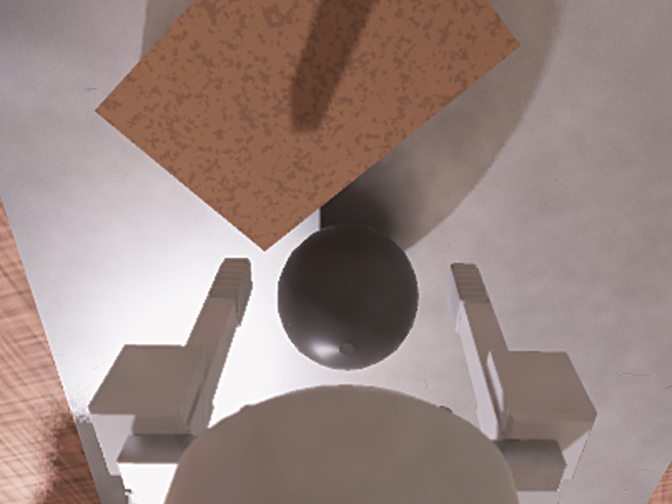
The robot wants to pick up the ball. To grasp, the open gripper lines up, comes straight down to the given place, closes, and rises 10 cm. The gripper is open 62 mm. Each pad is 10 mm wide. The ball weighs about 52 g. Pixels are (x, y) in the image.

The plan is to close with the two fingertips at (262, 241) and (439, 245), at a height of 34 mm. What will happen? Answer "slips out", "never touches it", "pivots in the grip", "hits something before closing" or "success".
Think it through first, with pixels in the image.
Way in: clear.
The fingers overlap it by 7 mm from their tips.
They meet a corner or a slope.
That's too steep for friction to hold.
Answer: slips out
